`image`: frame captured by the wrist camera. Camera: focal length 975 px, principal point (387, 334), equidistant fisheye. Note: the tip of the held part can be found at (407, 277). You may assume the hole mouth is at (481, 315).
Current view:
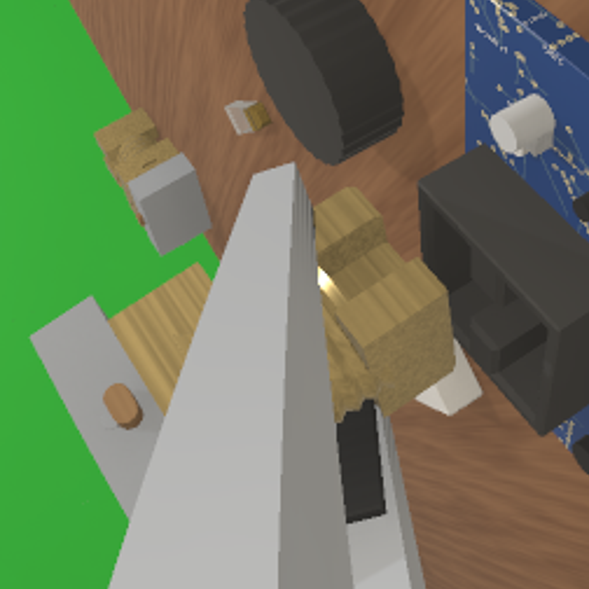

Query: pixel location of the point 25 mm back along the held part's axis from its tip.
(279, 361)

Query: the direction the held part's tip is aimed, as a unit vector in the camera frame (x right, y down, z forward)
[0.82, -0.55, 0.19]

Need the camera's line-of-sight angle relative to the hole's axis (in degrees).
69.9

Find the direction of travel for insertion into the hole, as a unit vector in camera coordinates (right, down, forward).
[0.82, -0.51, 0.26]

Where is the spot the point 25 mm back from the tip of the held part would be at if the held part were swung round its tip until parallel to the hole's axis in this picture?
(277, 356)

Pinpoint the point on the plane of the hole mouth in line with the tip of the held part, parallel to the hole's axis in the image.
(433, 262)

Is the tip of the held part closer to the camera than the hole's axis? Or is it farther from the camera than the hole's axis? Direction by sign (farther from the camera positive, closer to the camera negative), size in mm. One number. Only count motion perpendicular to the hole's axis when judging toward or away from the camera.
6.4

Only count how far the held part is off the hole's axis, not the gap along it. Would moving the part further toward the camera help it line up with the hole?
Yes

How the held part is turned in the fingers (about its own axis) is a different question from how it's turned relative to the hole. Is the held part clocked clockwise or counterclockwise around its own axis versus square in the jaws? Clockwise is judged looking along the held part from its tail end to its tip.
clockwise

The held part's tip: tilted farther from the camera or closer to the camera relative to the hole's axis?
closer

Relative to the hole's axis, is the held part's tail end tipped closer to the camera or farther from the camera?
farther

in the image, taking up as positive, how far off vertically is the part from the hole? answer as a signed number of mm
+11.4 mm

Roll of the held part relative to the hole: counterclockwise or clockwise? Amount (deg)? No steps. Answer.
1.0° clockwise

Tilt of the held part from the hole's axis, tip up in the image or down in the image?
up
